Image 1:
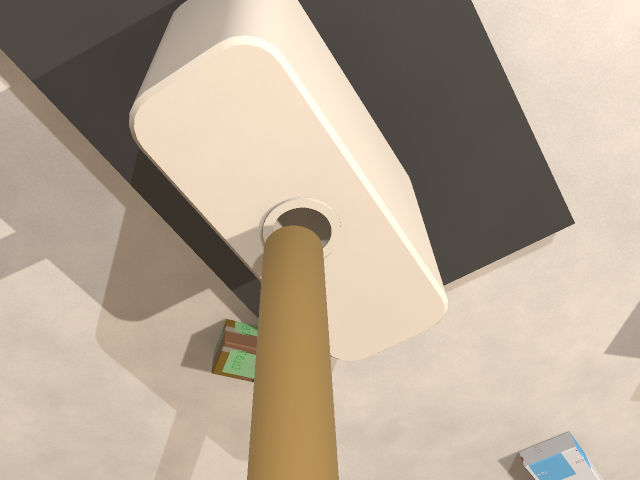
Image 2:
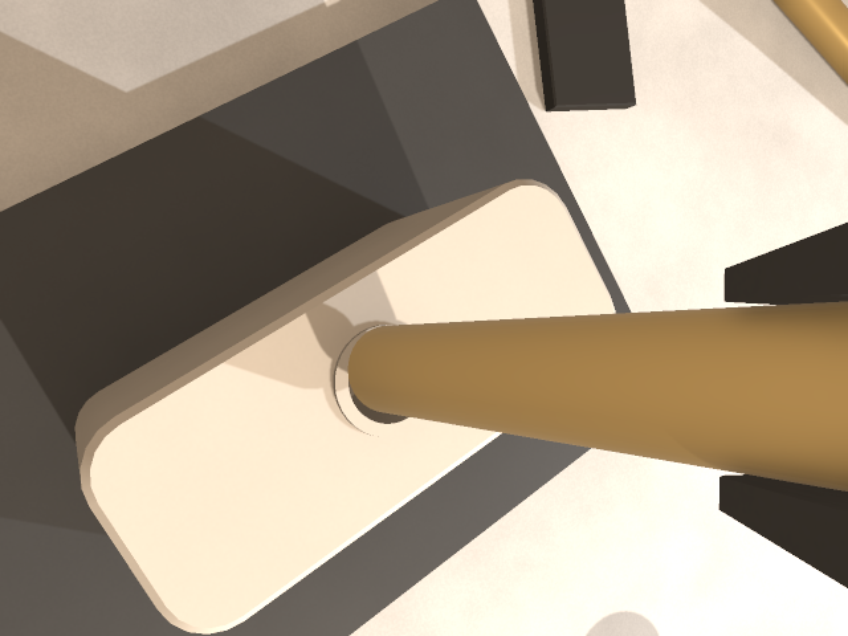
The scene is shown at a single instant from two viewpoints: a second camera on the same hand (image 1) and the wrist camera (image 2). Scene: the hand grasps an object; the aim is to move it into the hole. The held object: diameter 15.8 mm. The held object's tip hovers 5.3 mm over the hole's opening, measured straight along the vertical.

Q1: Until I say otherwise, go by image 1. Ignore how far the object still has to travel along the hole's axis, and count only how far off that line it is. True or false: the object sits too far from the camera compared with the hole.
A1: True

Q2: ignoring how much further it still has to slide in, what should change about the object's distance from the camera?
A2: make it closer

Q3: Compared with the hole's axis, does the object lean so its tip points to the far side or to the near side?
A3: far side

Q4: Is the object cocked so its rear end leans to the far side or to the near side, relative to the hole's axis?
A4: near side

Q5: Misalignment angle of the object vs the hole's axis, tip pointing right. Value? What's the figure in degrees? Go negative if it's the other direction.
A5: 1

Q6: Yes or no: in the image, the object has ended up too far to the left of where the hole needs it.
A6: Yes

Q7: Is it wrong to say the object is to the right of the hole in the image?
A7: Yes
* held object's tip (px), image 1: (293, 250)
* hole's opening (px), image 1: (302, 232)
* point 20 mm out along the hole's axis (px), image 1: (304, 279)
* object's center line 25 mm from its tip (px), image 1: (293, 309)
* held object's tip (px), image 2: (388, 369)
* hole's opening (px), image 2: (389, 381)
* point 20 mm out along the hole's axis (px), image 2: (431, 387)
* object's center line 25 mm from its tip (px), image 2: (454, 372)
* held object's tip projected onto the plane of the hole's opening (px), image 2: (378, 367)
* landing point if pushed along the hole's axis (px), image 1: (293, 239)

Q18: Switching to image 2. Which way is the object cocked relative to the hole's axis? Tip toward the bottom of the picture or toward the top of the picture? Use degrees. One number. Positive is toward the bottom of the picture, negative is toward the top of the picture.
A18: 1

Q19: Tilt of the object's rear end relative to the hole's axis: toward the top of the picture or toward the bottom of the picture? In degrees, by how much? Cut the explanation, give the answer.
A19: 1 deg up
